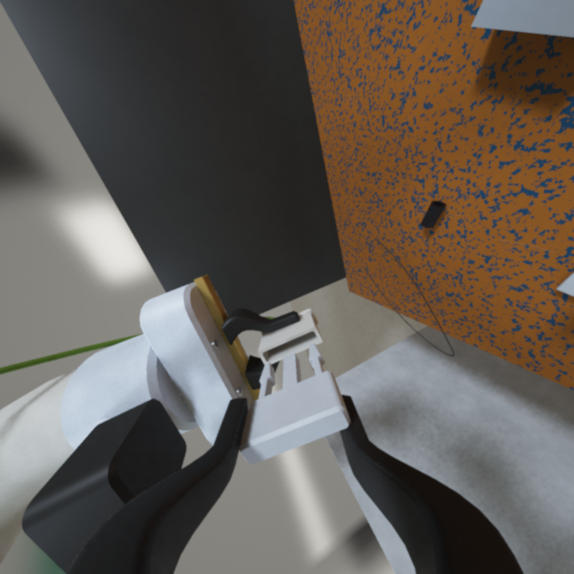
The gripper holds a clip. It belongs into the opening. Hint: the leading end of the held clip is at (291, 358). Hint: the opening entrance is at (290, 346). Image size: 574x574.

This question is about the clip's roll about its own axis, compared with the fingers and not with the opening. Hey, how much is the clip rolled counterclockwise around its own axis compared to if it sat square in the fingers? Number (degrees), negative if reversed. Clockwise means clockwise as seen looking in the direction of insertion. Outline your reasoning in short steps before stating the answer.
Across its leading end, its midline runs from (266, 368) to (316, 347)
Square in the fingers, that would run from (264, 359) to (318, 357)
So it's rolled about 24° counterclockwise
So: +24
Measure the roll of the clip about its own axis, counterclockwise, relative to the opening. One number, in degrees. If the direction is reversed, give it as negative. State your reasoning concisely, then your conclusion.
Across its leading end, its midline runs from (266, 368) to (316, 347)
Matched to the opening, that would run from (266, 368) to (316, 347)
So it's rolled about 0°
So: 0
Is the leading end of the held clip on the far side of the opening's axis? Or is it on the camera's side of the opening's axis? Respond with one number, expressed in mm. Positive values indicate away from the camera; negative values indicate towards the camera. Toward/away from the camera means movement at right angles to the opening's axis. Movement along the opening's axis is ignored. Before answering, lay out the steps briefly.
Leading end at (291, 358), opening at (290, 346)
Gap along the axis ≈ 11.6 mm
Pushed straight in, it lands at (291, 346)
Its miss has a component of 0.4 px towards the camera
Scale that way ≈ 1.57 px/mm
Offset = 0.4 / 1.57 = 0.3 mm
So: -0.3
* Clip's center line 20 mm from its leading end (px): (292, 386)
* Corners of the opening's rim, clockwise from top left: (261, 353), (313, 330), (318, 340), (267, 362)
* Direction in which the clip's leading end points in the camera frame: [-0.02, -0.22, 0.98]
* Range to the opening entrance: 11.5 cm
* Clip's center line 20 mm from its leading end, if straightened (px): (292, 386)
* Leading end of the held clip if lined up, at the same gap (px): (290, 358)
